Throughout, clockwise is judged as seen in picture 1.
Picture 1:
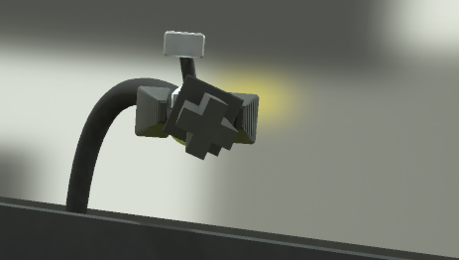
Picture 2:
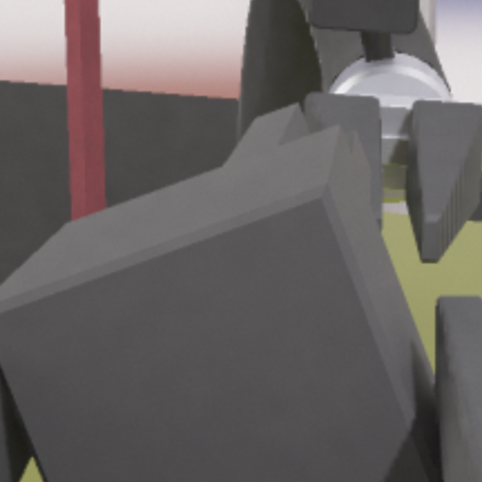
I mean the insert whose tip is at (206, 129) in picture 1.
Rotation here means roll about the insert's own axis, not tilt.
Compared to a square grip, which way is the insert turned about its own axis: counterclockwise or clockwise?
clockwise
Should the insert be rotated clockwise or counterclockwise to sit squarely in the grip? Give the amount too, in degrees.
counterclockwise, 20 deg
